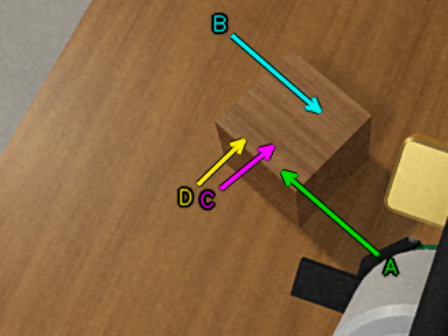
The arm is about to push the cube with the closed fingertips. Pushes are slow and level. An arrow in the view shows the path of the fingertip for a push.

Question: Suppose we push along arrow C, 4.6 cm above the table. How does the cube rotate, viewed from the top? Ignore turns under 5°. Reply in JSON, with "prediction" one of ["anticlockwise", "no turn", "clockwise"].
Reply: {"prediction": "no turn"}
